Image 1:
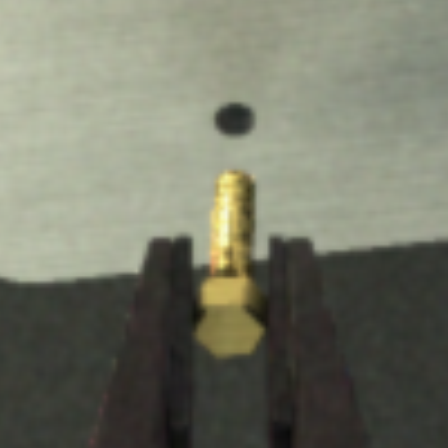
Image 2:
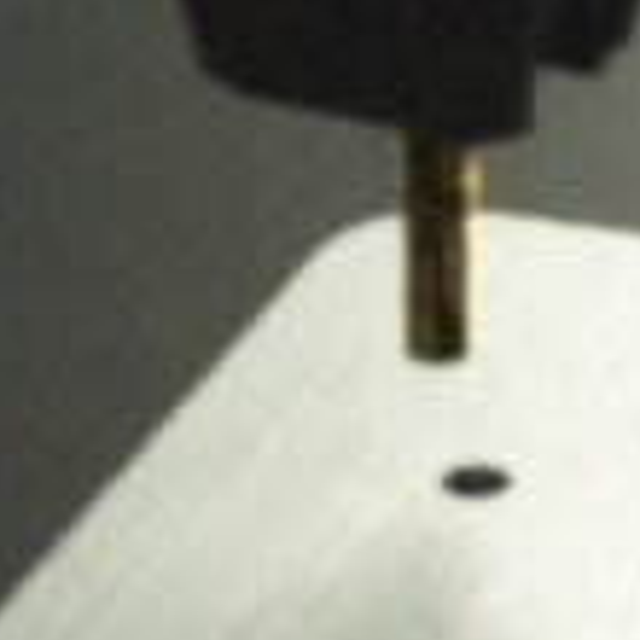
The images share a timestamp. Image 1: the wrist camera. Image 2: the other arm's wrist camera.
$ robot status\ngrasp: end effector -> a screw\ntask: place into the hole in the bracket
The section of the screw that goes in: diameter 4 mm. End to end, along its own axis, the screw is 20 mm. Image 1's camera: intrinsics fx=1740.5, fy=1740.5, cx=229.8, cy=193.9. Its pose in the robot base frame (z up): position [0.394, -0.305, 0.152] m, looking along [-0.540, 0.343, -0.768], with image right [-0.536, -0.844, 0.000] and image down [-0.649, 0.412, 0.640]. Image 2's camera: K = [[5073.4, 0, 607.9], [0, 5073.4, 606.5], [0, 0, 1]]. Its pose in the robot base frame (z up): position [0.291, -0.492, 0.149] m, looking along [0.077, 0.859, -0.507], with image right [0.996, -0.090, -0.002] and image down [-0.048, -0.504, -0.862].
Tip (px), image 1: (235, 185)
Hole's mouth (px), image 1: (235, 120)
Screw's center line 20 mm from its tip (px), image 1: (229, 329)
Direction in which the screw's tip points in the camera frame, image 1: [0.03, -0.64, 0.77]
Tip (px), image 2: (437, 353)
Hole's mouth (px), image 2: (476, 481)
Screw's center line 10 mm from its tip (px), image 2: (437, 184)
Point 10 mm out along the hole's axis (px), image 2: (473, 319)
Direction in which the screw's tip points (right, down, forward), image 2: [-0.01, 0.87, 0.48]
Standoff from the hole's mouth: 7 mm
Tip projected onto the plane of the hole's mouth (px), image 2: (440, 473)
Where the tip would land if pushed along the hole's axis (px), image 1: (235, 138)
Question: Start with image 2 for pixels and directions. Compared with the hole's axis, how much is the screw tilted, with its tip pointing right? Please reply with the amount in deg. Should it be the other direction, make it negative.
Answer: -1
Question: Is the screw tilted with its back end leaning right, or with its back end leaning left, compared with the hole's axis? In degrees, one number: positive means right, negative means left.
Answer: 1
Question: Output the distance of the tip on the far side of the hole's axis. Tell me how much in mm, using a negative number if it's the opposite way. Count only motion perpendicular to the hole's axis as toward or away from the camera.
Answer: 1
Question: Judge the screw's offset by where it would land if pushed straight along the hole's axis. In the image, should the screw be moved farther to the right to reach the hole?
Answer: Yes
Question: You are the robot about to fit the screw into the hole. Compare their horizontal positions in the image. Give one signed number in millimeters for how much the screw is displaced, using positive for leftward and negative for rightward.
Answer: +2 mm
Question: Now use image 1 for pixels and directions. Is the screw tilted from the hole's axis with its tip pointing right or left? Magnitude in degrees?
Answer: Right, 2 deg
